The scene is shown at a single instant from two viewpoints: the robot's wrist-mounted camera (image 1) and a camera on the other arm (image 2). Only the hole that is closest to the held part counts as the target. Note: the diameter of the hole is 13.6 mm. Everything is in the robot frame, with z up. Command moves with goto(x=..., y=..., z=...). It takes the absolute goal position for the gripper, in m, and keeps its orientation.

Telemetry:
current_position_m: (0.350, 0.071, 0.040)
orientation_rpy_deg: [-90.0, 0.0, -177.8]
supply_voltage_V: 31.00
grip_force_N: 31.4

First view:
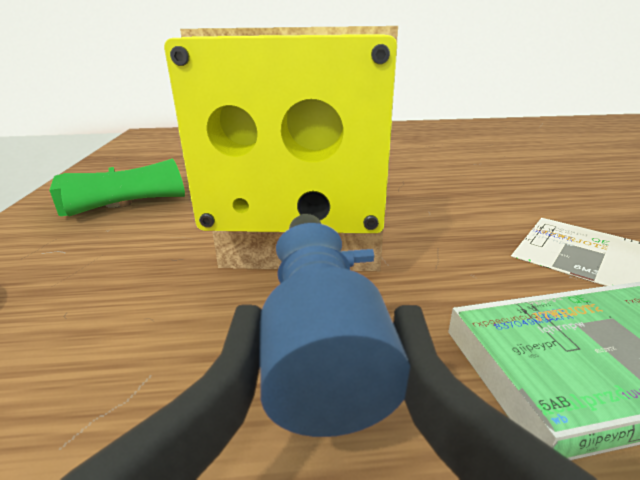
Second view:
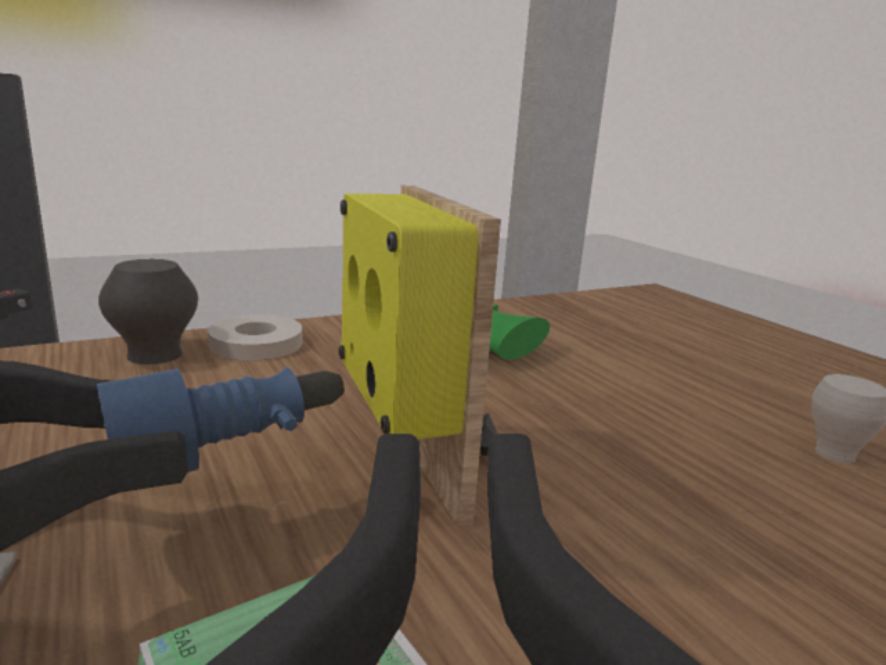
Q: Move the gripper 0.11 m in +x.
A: goto(x=0.460, y=0.071, z=0.040)
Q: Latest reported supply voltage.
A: 31.00 V
